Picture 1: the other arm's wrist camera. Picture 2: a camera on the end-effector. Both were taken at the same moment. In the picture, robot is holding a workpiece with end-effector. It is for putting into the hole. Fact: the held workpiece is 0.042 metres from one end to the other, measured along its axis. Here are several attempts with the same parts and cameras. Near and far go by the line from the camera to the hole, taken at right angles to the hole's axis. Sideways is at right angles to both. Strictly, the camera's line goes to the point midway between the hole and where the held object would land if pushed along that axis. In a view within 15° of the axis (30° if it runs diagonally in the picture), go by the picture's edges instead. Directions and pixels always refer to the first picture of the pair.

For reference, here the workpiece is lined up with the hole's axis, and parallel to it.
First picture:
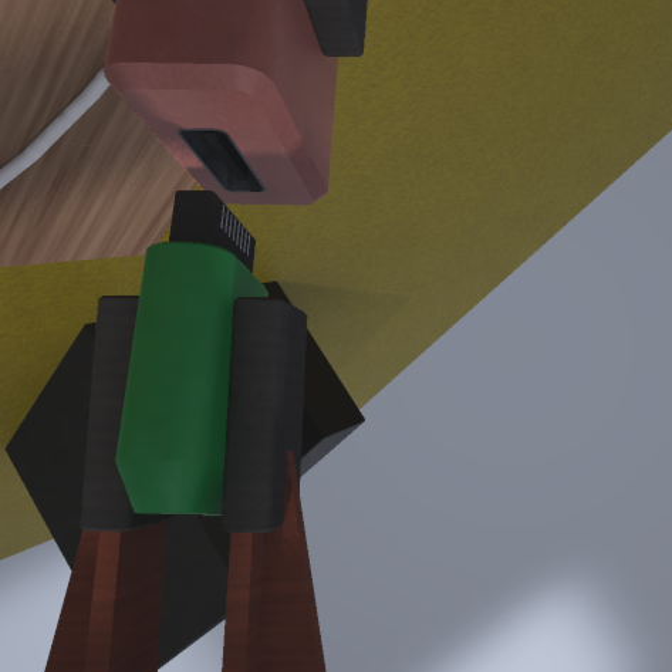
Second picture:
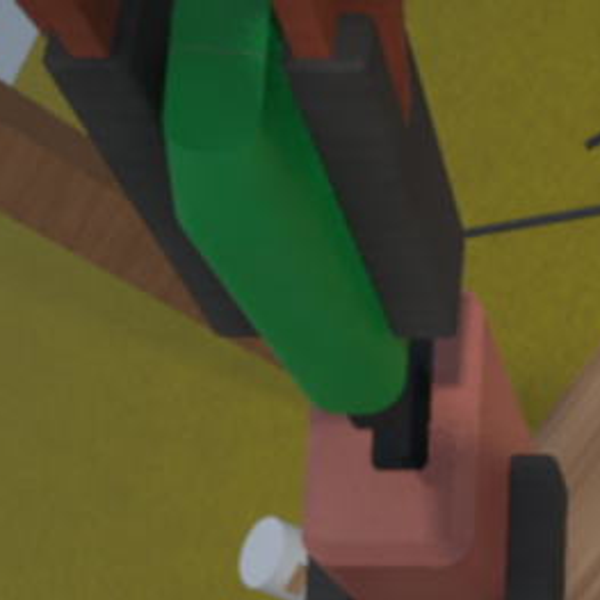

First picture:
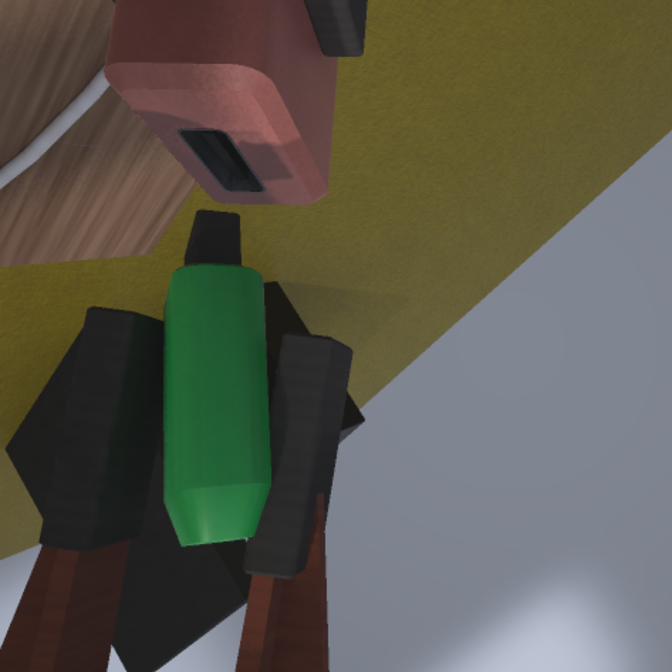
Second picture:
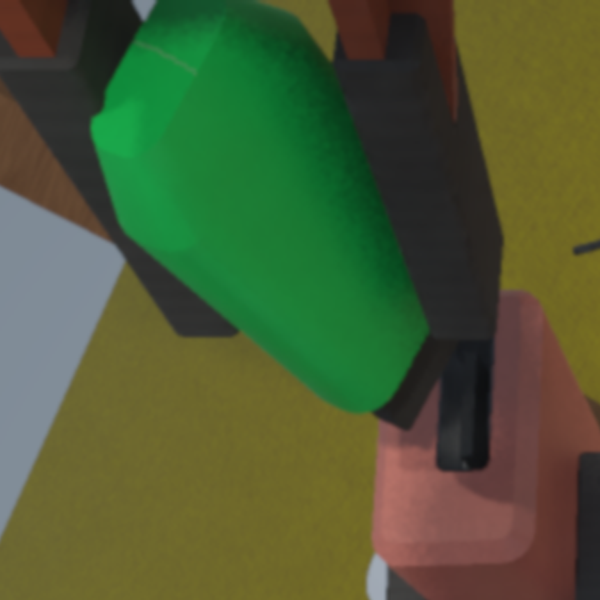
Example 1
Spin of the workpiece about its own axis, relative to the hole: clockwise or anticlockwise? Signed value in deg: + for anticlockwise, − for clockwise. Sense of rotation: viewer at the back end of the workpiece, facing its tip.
-28

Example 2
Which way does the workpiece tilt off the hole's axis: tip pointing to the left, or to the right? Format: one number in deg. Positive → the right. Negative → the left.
-7

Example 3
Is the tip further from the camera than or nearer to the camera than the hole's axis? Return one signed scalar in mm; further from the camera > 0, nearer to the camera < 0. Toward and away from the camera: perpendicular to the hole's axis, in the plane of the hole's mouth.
-1.5

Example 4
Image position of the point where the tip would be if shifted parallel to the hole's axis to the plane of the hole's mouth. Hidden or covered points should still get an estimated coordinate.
[220, 157]

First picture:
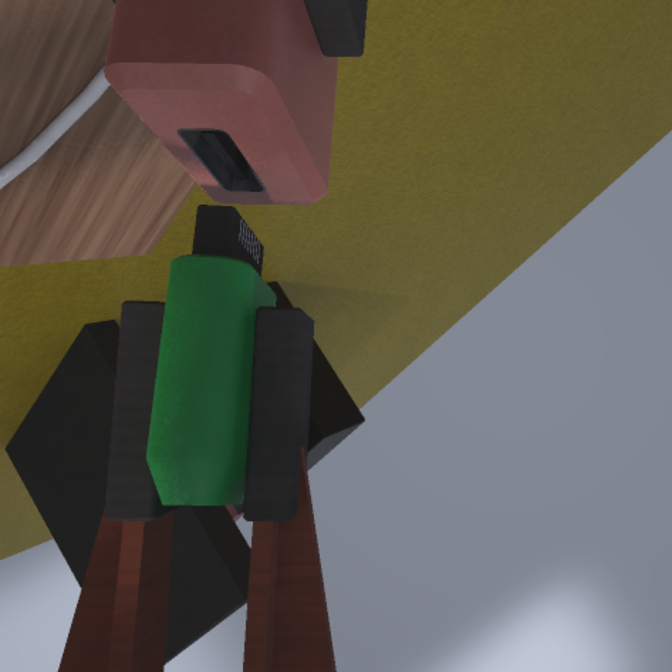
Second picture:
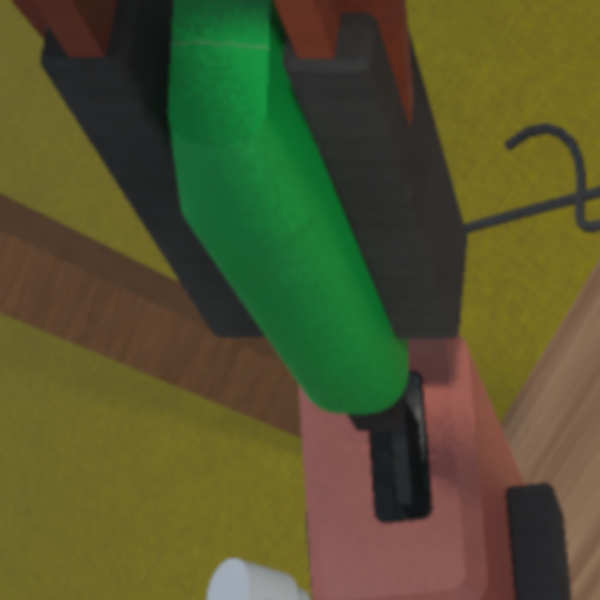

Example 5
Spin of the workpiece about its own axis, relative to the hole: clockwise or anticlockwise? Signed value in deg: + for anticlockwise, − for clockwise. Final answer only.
-4

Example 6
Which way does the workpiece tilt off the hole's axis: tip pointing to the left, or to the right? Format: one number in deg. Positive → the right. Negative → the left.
0

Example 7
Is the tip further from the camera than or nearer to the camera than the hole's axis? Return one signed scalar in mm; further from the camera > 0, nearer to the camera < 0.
6.4

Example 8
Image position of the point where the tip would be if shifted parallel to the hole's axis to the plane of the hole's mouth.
[238, 184]
